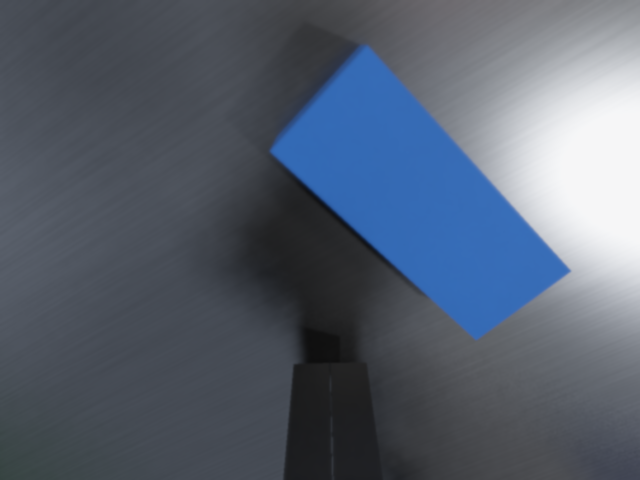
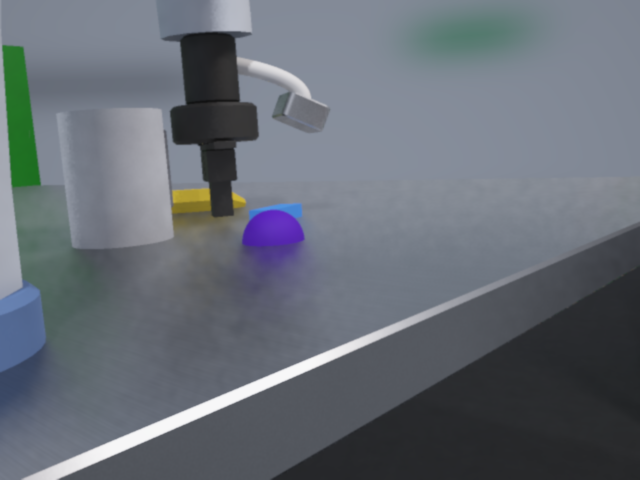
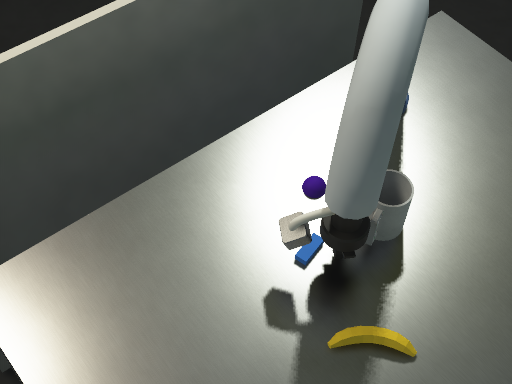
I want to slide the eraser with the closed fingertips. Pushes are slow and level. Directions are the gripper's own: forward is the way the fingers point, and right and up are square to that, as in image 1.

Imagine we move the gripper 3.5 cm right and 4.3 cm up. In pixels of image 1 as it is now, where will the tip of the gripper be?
(518, 210)

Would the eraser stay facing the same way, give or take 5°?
No.

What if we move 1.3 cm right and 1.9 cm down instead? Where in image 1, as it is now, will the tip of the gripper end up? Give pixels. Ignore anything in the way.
(386, 449)
